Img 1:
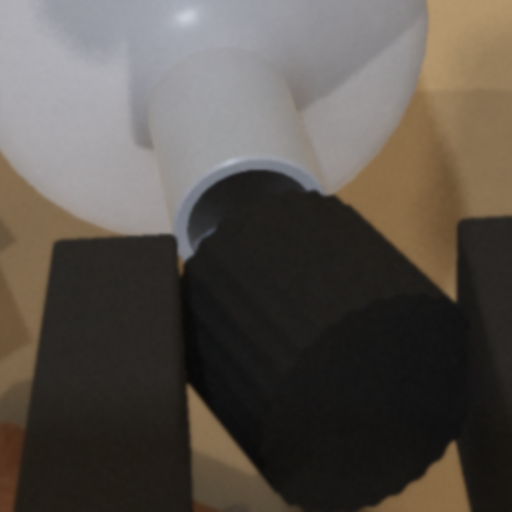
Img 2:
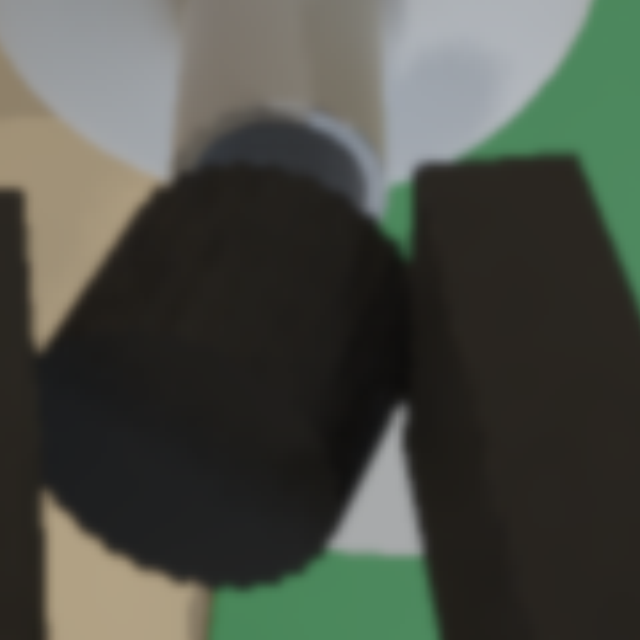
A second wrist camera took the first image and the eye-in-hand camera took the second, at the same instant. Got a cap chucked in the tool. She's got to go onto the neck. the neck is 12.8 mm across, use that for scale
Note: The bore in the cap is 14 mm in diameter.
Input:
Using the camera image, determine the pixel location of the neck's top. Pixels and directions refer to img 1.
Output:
x=252, y=224

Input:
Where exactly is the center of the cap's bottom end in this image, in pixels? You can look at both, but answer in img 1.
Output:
x=271, y=295

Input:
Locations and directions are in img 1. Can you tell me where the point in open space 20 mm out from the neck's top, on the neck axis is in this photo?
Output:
x=299, y=391

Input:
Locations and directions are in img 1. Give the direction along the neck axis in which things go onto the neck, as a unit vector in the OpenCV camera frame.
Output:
[-0.13, -0.44, 0.89]

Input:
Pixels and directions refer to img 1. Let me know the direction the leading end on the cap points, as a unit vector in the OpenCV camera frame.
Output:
[-0.44, -0.37, 0.82]

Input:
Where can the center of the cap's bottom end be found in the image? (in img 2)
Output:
x=275, y=293

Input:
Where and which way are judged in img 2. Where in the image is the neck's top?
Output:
x=277, y=193

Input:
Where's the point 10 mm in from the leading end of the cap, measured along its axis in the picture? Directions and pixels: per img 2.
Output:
x=207, y=409

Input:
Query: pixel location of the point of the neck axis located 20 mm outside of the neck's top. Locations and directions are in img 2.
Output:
x=269, y=425

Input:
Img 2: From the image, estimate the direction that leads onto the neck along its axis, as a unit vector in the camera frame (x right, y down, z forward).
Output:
[0.10, -0.47, 0.88]

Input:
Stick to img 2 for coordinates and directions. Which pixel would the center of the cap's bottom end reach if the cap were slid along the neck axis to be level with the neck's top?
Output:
x=278, y=194

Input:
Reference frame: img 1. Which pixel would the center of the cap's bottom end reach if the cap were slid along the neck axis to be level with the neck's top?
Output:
x=251, y=224

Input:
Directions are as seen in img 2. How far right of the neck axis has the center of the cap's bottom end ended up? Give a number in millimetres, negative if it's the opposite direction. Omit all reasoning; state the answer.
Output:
0

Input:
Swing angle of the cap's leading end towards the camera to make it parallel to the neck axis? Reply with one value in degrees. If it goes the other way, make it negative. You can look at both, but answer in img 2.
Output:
-1.4
